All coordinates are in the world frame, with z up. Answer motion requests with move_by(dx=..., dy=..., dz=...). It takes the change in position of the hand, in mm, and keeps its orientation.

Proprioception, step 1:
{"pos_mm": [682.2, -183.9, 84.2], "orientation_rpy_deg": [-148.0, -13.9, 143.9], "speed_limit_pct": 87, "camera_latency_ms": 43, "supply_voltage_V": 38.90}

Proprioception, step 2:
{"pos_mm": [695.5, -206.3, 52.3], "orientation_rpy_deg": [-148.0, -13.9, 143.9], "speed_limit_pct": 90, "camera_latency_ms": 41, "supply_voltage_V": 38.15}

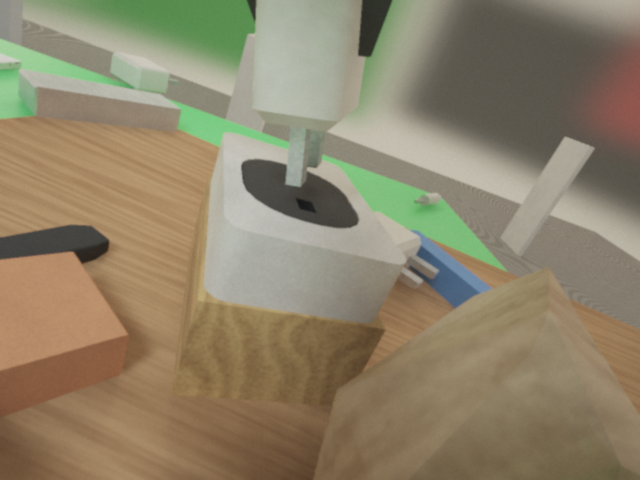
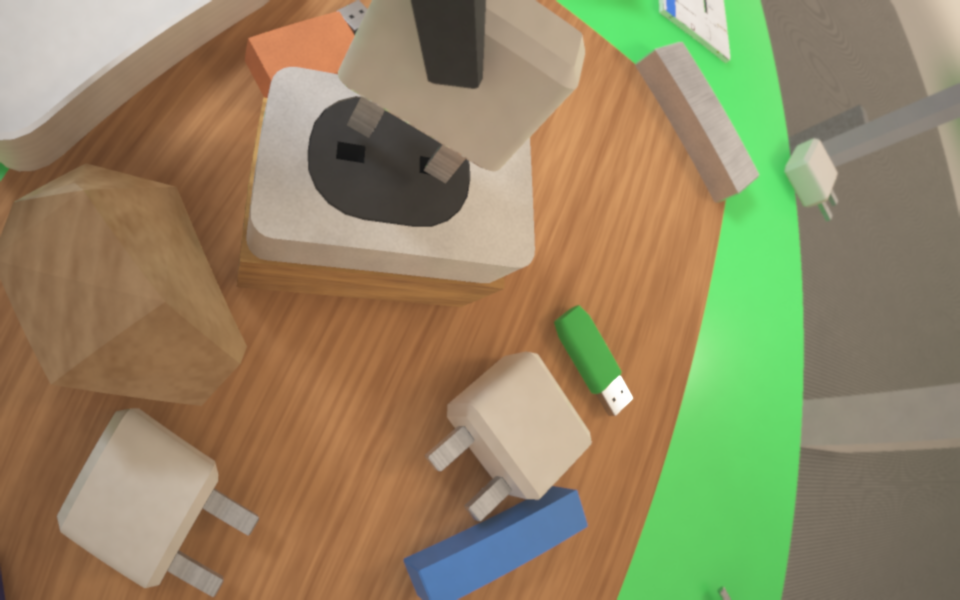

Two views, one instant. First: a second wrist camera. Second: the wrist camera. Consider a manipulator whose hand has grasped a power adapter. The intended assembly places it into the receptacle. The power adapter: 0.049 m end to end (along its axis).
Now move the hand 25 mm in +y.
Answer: move_by(dx=0.0, dy=25.0, dz=0.0)

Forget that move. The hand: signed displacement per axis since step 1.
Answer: [13.3, -22.4, -31.9]

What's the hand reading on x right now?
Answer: 695.5
